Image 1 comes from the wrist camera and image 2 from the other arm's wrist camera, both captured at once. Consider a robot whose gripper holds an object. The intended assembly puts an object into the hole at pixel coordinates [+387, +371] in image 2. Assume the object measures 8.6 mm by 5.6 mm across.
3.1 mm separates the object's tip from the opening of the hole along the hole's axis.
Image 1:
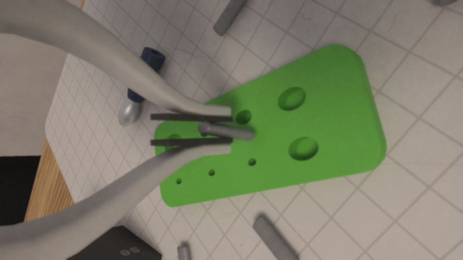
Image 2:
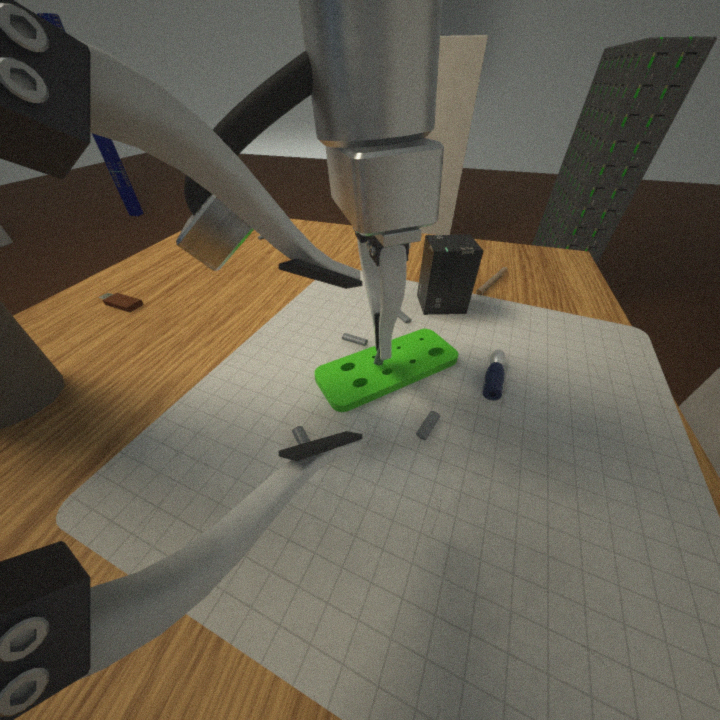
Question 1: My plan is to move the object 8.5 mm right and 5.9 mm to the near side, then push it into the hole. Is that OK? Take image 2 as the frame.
No. Swing the object's back end 12° left, pivoting on its tip. Roll it 15° counterclockwise, as seen from its back end. Then make that move, and push it straight in.

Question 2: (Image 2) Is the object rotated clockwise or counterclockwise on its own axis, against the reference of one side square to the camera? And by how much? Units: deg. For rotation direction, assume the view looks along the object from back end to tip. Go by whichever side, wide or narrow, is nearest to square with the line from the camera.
Hard to tell from this view: somewhere between 0° and 34° counterclockwise. A closer look or another angle would help.

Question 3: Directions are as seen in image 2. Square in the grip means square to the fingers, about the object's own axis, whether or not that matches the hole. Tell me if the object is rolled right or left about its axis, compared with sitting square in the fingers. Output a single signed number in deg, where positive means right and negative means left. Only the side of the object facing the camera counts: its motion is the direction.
1
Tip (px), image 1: (249, 135)
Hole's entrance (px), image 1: (243, 117)
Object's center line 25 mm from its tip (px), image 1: (203, 127)
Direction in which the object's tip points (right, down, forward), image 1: [0.78, 0.14, 0.62]
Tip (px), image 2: (377, 363)
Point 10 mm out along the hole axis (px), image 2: (388, 362)
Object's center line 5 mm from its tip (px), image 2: (379, 359)
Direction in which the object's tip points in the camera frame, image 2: [-0.21, 0.69, 0.69]
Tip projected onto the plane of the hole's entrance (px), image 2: (377, 366)
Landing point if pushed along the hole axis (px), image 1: (253, 135)

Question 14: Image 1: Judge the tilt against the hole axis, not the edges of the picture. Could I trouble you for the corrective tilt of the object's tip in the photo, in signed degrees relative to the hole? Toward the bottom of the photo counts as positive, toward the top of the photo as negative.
-5°

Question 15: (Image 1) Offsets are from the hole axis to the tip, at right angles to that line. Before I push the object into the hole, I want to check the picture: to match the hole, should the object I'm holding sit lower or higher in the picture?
higher

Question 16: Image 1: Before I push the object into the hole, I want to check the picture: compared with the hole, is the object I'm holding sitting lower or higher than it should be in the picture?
lower

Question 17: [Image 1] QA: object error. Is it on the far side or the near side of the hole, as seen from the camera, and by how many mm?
Near side, 6.6 mm

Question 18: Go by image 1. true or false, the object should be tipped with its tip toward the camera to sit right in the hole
false
